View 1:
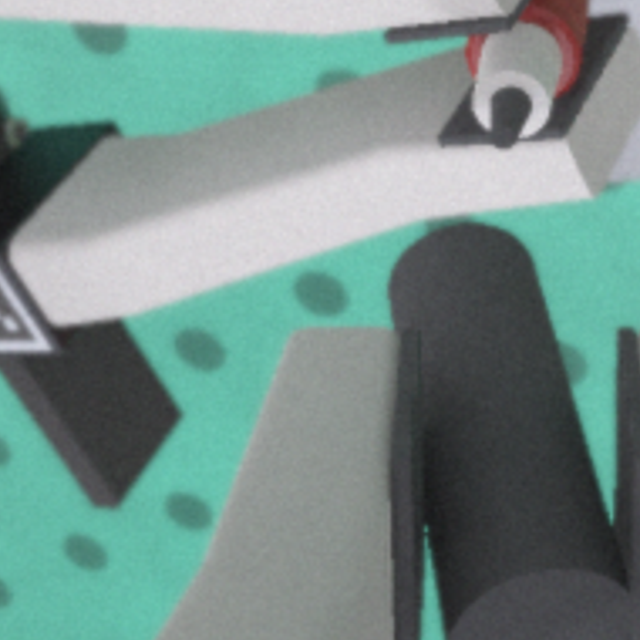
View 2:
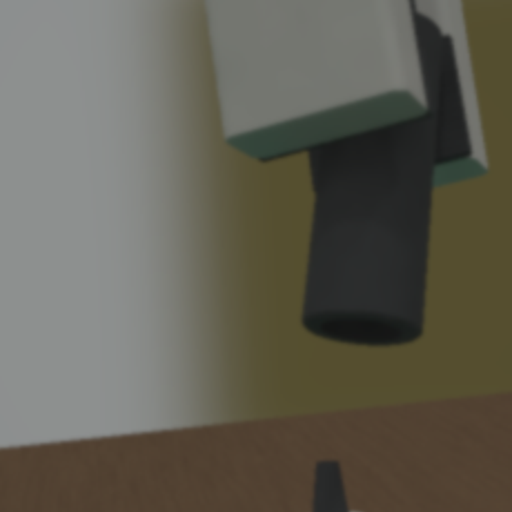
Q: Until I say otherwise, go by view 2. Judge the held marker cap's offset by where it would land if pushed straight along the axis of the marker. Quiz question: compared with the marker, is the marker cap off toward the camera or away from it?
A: Toward it

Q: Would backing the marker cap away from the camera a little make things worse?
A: No

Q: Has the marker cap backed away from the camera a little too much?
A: No

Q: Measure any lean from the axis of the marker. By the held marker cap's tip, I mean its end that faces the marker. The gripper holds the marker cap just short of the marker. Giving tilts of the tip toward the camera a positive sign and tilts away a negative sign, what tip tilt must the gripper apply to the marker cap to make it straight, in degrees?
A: -15°

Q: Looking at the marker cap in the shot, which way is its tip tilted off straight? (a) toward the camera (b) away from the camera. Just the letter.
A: a

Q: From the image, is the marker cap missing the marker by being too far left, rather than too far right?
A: No

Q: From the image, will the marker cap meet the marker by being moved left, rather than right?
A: Yes

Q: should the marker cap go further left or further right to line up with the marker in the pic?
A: further left

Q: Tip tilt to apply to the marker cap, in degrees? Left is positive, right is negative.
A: -9°

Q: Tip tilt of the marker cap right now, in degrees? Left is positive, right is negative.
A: +9°

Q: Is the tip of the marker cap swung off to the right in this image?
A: No.
